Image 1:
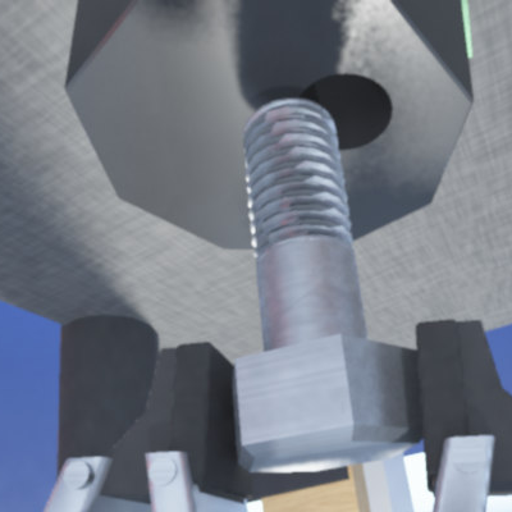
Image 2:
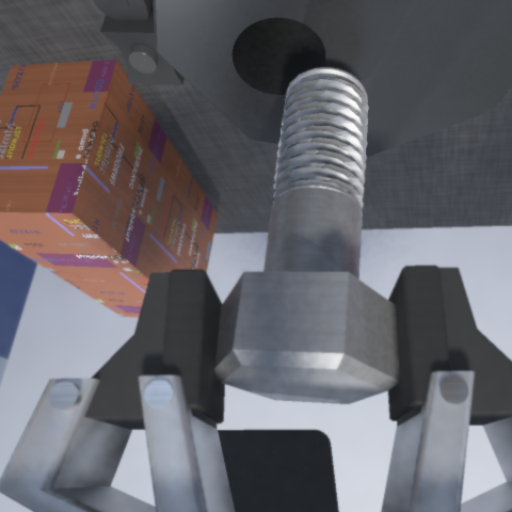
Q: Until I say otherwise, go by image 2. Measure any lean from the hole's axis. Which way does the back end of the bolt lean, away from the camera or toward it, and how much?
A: Toward the camera, 2 degrees.
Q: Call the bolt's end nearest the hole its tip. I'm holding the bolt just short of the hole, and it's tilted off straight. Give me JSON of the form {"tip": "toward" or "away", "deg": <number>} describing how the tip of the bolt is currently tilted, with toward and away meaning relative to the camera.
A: {"tip": "away", "deg": 2}
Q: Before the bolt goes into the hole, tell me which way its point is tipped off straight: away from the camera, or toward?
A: Away
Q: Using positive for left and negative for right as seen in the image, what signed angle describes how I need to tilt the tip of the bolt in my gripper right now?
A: 6°
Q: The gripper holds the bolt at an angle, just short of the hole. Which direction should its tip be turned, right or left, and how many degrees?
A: Left, 6 degrees
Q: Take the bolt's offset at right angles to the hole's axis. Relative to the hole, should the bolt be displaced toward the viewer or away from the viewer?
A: Toward the viewer
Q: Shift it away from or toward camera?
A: Toward
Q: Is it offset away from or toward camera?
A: Away
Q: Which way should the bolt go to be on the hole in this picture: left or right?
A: left
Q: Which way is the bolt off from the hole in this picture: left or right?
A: right
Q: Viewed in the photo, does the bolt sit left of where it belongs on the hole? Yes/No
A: No
